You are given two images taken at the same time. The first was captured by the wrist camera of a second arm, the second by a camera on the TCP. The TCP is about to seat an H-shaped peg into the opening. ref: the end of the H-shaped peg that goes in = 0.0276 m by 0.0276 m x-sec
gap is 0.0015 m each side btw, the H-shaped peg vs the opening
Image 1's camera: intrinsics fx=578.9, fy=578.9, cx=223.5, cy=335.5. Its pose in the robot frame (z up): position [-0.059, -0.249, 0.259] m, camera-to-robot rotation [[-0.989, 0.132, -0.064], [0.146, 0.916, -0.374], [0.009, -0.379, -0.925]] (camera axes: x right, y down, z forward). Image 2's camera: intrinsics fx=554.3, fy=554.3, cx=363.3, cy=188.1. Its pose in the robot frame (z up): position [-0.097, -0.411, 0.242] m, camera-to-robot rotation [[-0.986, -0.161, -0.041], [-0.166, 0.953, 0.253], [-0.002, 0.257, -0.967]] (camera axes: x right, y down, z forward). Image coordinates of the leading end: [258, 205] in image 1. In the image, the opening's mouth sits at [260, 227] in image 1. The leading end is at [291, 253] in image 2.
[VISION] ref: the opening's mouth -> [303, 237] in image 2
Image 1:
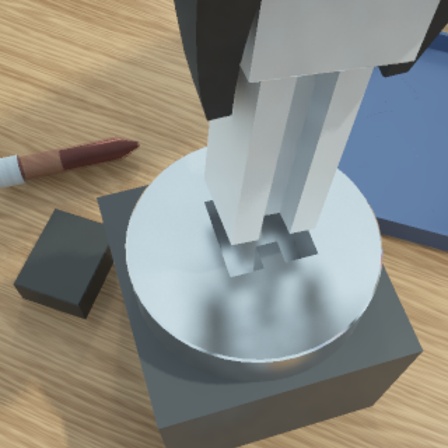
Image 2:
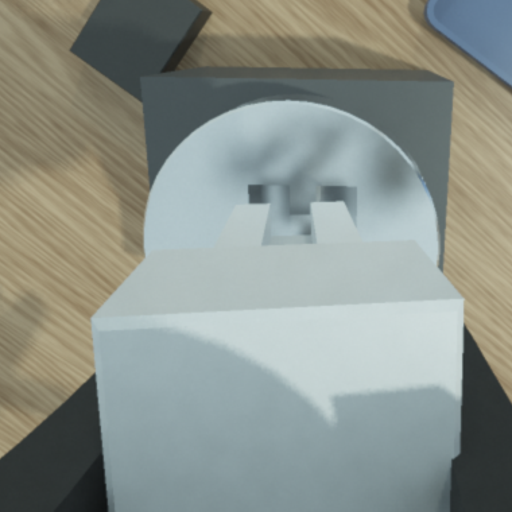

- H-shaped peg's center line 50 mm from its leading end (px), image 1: [289, 63]
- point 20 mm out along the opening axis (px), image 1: [264, 191]
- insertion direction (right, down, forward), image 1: [-0.01, 0.38, 0.93]
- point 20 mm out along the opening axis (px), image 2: [294, 264]
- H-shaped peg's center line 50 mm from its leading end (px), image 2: [291, 333]
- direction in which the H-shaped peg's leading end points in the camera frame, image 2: [-0.12, -0.17, 0.98]
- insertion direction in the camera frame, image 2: [0.00, -0.26, 0.97]
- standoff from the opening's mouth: 13.3 mm
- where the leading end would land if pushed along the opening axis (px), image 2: [297, 236]
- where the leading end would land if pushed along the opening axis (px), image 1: [255, 228]

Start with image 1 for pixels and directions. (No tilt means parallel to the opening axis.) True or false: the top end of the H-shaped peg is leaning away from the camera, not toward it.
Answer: True

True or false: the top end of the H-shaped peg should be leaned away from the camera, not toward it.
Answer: False

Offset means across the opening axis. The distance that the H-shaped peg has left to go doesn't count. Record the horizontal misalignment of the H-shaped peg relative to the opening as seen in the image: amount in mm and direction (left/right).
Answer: 1.5 mm left

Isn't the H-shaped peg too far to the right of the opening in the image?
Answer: No

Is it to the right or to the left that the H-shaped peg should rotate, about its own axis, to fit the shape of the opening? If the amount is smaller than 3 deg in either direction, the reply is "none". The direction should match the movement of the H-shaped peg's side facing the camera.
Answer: none

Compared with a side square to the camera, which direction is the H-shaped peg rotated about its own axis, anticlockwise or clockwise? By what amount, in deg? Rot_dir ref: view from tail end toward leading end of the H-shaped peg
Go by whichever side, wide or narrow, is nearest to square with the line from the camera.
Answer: anticlockwise, 30 deg

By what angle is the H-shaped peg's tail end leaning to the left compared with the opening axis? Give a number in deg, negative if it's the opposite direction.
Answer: -4

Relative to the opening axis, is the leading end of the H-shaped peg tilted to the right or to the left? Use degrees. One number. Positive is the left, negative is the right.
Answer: 4

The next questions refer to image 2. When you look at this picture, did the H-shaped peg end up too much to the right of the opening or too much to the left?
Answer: left

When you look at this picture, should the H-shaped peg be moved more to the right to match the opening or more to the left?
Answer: right
